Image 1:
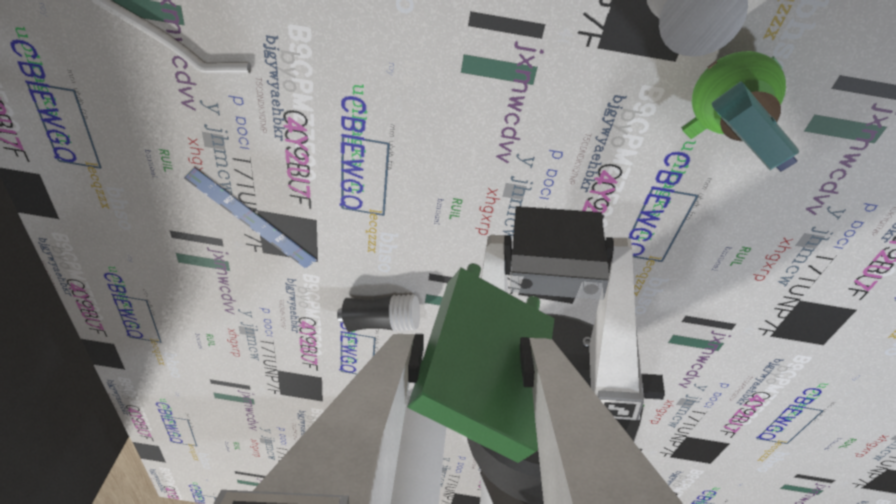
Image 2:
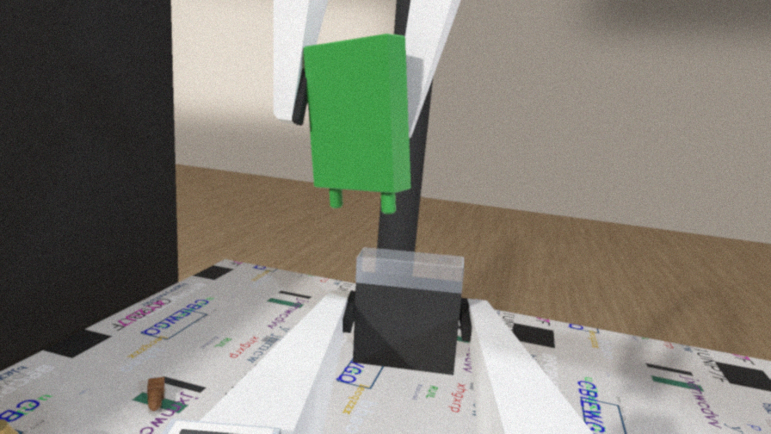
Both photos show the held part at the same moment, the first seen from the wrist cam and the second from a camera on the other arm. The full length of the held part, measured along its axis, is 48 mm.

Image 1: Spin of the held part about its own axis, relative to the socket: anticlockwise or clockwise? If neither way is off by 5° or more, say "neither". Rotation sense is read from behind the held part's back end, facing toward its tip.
clockwise
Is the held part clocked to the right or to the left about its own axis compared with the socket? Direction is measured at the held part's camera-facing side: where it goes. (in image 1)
right
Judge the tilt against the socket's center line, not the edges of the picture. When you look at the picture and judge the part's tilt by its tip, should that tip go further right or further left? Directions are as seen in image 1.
The tip should go further left.
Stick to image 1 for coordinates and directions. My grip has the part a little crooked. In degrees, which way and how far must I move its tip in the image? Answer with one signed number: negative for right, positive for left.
6°
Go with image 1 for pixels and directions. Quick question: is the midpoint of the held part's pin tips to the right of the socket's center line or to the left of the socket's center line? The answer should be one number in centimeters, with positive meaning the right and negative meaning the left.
-1.56
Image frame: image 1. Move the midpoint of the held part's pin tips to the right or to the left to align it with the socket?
right
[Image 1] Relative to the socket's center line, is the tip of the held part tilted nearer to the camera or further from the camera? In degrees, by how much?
further, 1°
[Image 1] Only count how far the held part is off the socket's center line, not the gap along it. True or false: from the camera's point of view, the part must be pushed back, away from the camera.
True
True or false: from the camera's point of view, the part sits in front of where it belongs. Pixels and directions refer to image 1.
True
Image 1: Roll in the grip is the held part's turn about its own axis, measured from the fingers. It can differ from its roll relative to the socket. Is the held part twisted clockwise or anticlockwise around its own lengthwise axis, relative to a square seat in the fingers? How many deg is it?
clockwise, 28°
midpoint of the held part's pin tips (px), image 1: (504, 283)
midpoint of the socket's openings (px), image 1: (558, 286)
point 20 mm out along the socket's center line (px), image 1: (558, 337)
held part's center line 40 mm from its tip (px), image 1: (478, 401)
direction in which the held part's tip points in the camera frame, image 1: [0.22, -0.65, 0.72]
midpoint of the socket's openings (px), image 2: (411, 256)
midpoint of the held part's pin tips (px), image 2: (361, 210)
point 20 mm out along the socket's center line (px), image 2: (416, 185)
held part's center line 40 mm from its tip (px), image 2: (353, 69)
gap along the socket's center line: 0.98 cm
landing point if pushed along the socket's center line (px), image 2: (360, 241)
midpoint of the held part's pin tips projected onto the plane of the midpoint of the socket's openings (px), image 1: (506, 259)
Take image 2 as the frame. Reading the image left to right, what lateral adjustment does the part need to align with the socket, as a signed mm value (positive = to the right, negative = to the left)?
+14.9 mm
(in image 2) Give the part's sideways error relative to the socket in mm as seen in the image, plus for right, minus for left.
-14.9 mm
